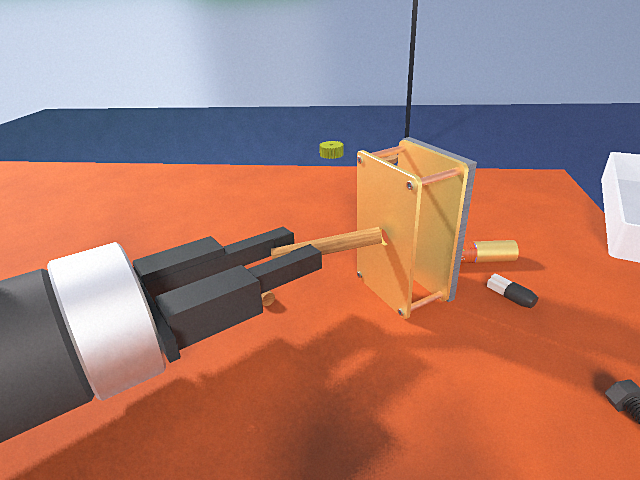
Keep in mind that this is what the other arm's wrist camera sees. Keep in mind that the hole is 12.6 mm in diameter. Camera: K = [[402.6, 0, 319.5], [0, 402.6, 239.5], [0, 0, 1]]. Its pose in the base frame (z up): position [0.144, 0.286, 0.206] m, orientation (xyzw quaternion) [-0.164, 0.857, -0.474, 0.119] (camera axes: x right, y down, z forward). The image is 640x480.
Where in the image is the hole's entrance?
[383, 237]

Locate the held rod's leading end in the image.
[379, 234]

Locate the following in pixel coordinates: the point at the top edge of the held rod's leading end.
[378, 226]

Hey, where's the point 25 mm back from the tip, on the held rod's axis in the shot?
[345, 241]

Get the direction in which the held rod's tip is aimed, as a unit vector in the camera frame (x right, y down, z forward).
[0.98, -0.20, -0.02]

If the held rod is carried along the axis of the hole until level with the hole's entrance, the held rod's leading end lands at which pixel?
[383, 233]

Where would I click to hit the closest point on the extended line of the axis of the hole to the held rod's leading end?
[379, 238]

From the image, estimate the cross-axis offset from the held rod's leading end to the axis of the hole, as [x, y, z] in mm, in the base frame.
[-0.1, 0.1, -2.7]

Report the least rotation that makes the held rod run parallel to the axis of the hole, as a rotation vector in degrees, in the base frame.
[6, -5, 24]

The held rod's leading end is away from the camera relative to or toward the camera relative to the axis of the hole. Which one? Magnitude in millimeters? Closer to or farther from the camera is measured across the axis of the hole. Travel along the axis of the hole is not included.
1.5 mm toward

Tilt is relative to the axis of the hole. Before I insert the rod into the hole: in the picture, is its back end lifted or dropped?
Lifted

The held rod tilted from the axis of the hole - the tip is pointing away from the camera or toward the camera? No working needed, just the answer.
toward

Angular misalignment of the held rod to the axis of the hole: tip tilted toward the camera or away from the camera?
toward
